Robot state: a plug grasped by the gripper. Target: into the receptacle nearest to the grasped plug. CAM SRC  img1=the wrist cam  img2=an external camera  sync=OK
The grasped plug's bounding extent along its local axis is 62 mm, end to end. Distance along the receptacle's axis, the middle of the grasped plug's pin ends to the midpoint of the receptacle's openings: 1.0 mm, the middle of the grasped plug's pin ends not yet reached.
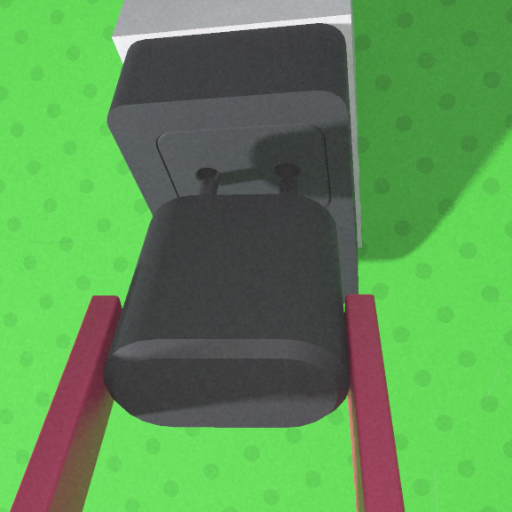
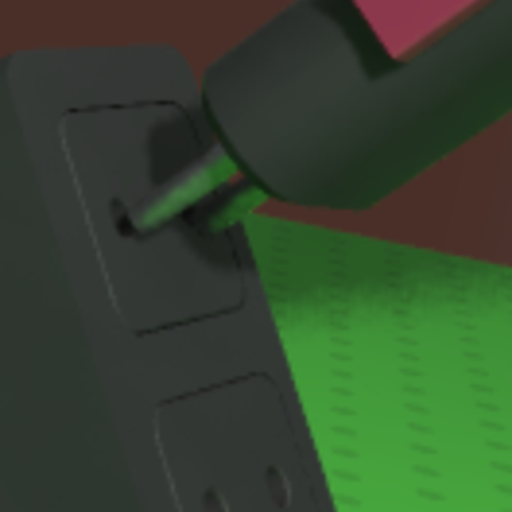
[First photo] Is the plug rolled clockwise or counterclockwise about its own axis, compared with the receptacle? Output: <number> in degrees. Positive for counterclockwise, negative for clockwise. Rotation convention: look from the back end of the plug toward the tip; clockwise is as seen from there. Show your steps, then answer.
Across its tip, its midline runs from (200, 184) to (297, 182)
Matched to the receptacle, that would run from (201, 188) to (296, 178)
So it's rolled about 6° clockwise
Answer: -6

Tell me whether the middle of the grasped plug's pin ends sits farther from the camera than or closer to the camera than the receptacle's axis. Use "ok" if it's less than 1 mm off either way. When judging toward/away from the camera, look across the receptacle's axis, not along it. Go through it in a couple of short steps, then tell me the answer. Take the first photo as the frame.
The first photo: tip at (248, 183), receptacle at (247, 174)
The second photo: tip at (168, 225), receptacle at (156, 212)
Let g be the gap along the axis, d the offset away from the first photo's camera, and s the offset to the right in the first photo
s ≈ 0.6 mm
In the first photo it looks 2.1 mm out along the axis: 0.75 g + 0.66 d = 2.1
In the second photo it looks 2.2 mm across the axis (down is positive): 0.95 d + 0.32 s = 2.2
Solving: g = 0.9 mm, d = 2.1 mm
Answer: Farther

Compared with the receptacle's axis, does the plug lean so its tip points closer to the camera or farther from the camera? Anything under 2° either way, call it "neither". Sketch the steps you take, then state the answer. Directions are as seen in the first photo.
If it were straight, the plug would be seen about 50° from end-on
It's seen about 33° from end-on
Its back end leans 50 - 33 = 17° closer to the camera, so its tip points farther from the camera
Answer: Farther

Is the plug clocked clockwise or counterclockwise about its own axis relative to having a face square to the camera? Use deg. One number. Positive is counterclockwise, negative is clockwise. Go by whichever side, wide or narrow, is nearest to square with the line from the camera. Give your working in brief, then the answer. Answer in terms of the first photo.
Across its tip, its midline runs from (200, 184) to (297, 182)
Square to the camera, that would run from (200, 177) to (296, 189)
So it's rolled about 9° counterclockwise
Answer: 9

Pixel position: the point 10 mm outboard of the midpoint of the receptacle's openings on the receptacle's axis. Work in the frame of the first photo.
(243, 207)

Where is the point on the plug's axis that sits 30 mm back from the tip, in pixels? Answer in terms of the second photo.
(345, 99)

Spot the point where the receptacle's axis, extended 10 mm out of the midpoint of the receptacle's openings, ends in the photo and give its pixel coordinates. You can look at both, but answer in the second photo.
(220, 190)

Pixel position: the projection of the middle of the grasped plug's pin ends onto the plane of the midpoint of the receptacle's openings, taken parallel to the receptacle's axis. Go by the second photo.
(161, 227)

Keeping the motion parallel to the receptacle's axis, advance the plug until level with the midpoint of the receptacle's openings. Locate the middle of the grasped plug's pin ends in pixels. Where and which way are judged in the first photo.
(249, 180)

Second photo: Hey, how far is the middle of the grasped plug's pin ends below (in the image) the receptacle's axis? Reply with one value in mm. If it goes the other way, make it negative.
2.2

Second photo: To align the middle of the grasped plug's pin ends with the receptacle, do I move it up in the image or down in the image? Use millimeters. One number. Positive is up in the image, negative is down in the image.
2.2
